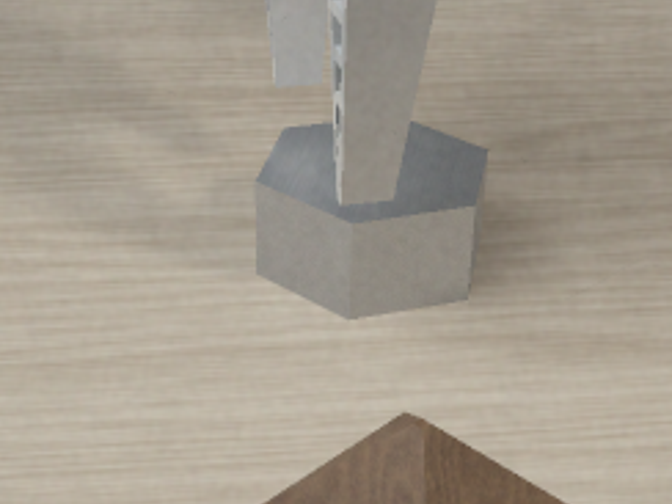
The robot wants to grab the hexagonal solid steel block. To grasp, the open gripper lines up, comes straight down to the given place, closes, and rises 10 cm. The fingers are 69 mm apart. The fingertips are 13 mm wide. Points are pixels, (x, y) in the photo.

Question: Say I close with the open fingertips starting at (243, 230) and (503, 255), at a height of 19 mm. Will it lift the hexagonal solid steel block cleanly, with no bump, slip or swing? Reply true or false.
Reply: false
